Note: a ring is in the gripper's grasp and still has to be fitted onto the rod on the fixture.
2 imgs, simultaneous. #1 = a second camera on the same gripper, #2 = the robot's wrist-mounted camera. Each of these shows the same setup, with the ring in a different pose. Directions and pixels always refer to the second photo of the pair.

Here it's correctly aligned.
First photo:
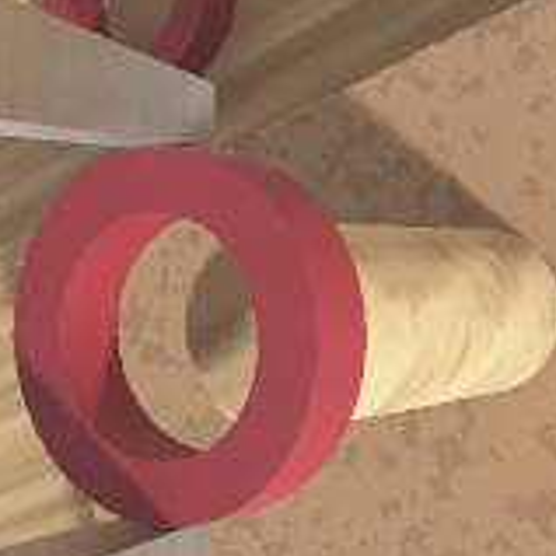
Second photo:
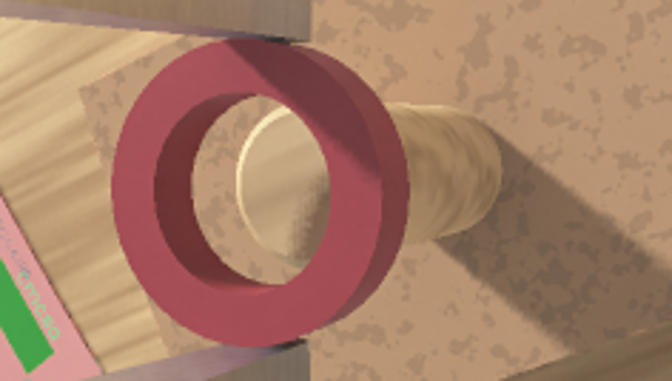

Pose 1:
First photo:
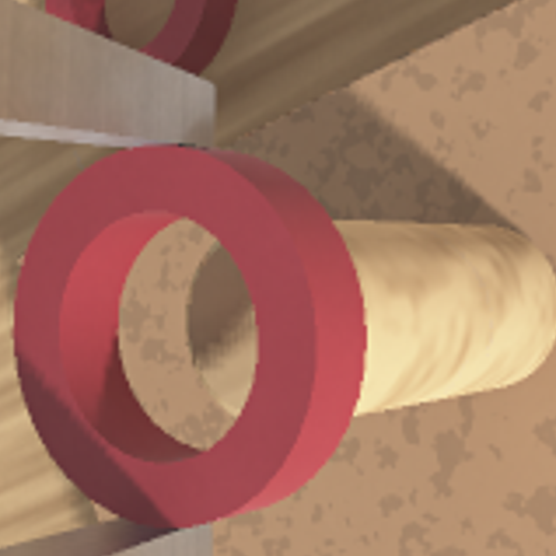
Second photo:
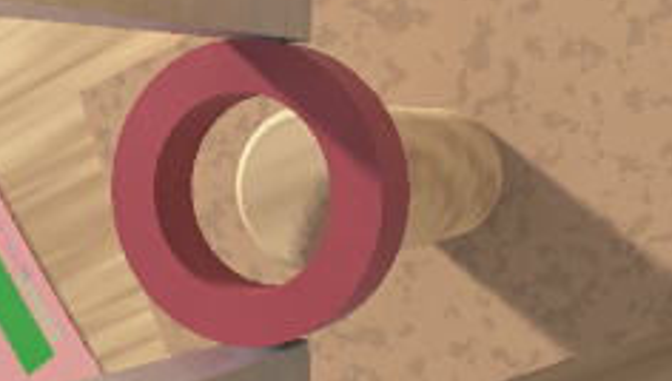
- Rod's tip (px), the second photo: (306, 189)
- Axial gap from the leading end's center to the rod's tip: 8.2 mm
